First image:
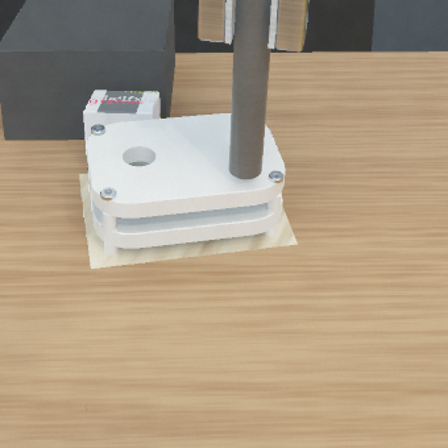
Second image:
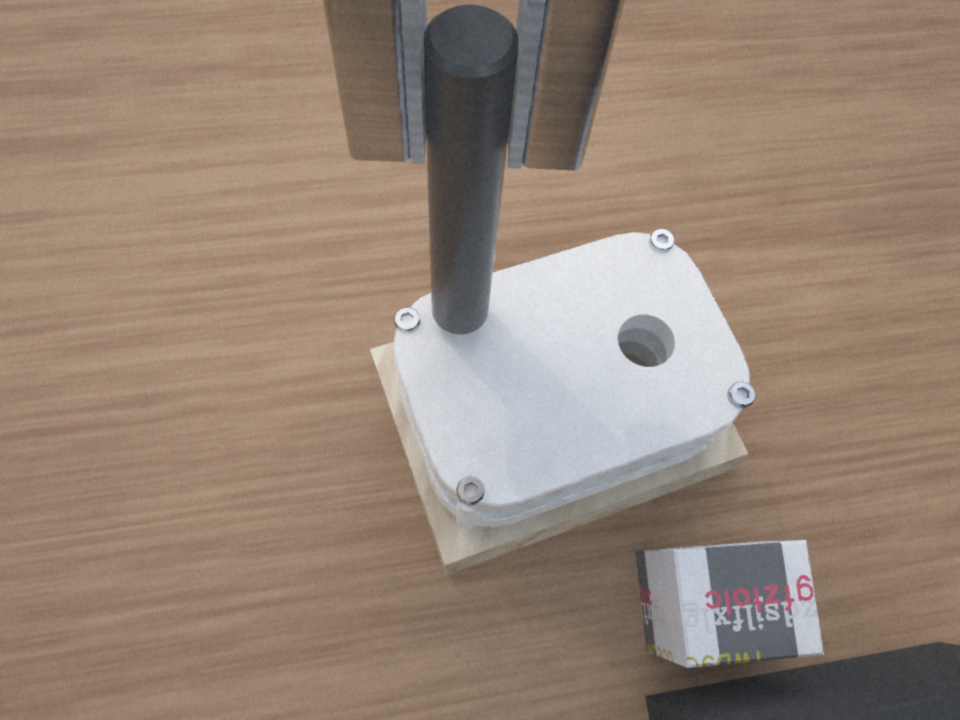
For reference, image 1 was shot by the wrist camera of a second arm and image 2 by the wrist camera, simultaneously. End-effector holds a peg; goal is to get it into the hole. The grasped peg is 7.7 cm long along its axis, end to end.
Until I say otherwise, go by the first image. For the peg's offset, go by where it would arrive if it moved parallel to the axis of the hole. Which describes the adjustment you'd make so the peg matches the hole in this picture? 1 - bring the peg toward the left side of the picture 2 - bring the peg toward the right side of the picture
1
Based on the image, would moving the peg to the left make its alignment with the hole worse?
No
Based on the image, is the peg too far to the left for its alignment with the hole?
No
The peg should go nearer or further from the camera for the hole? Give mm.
Further, 12.0 mm.
